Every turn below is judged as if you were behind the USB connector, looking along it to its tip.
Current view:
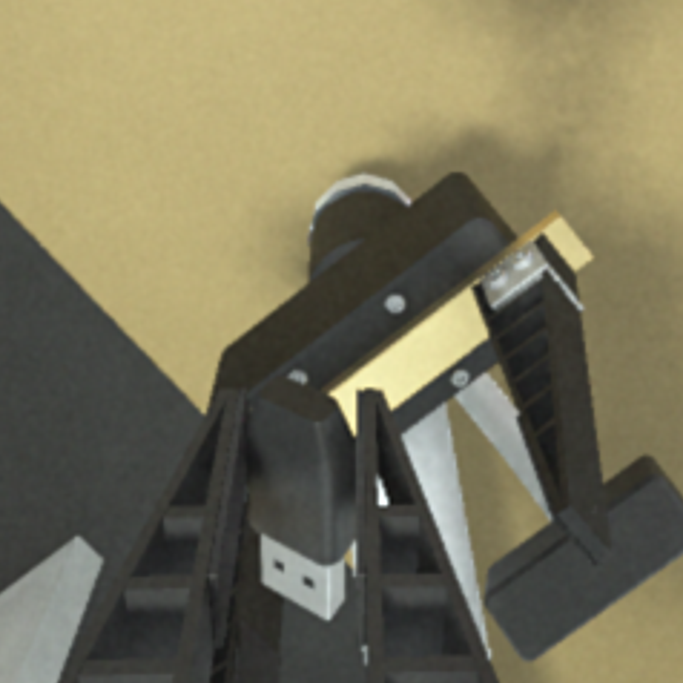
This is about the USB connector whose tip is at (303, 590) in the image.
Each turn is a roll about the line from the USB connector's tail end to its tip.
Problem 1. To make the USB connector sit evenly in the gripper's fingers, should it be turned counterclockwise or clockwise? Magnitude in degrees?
counterclockwise, 31.9°
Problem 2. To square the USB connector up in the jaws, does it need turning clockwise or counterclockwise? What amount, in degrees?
counterclockwise, 31.9°
